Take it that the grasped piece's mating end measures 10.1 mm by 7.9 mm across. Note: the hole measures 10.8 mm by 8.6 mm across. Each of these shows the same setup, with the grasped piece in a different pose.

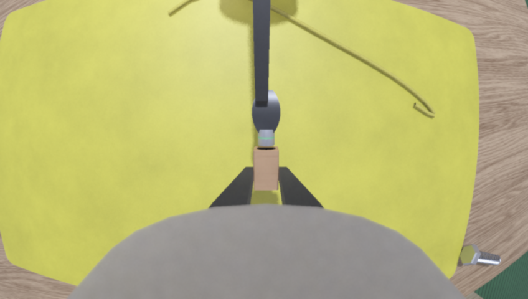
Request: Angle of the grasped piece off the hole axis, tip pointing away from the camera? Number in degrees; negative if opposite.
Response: 0
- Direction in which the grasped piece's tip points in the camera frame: [0.00, 0.98, 0.20]

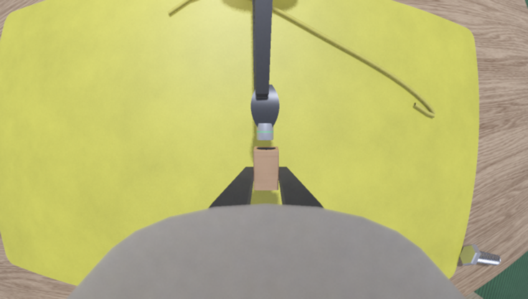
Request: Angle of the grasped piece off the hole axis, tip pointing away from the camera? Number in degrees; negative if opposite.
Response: -5
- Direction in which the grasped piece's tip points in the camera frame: [0.00, 0.99, 0.11]

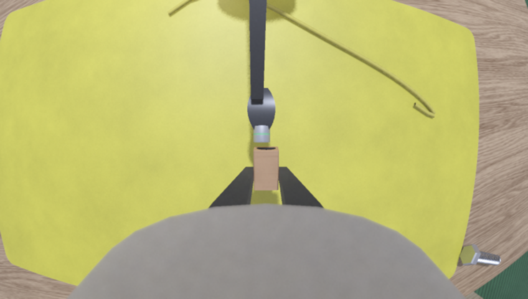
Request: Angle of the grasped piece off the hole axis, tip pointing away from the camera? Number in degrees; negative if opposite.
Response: -10
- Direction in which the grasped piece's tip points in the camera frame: [0.00, 1.00, 0.03]

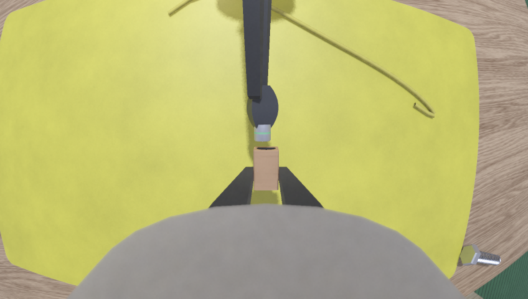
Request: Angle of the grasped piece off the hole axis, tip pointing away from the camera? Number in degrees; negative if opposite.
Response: 0
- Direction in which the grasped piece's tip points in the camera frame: [0.00, 0.98, 0.20]

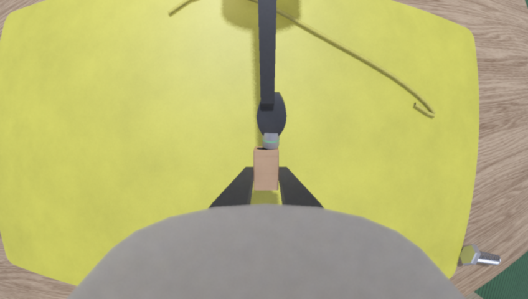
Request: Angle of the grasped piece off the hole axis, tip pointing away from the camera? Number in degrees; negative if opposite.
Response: 17
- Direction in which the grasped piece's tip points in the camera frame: [-0.02, 0.88, 0.47]

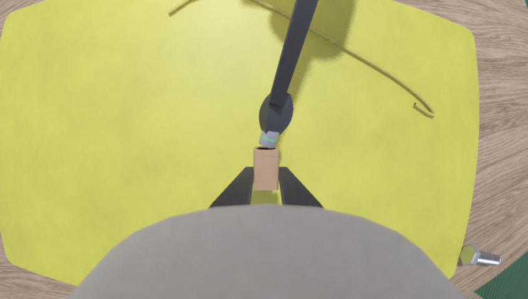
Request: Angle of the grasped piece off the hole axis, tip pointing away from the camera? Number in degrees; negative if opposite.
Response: 8
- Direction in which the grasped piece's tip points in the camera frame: [-0.28, 0.91, 0.32]

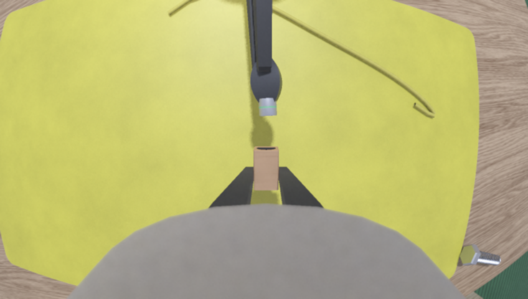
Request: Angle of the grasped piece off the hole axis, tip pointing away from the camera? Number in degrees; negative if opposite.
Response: -3
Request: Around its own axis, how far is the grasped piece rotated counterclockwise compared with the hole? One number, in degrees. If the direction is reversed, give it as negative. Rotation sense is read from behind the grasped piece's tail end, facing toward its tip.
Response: -11
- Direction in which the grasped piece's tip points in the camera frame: [0.04, 0.99, 0.14]

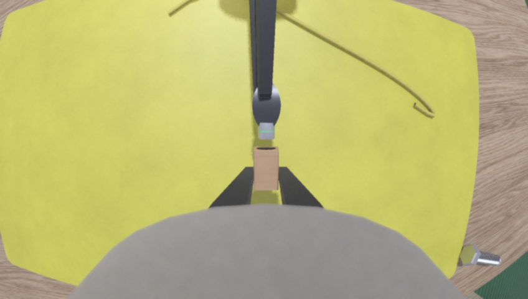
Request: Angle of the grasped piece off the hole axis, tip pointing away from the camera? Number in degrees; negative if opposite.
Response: 0
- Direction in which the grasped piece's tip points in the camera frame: [0.00, 0.98, 0.19]
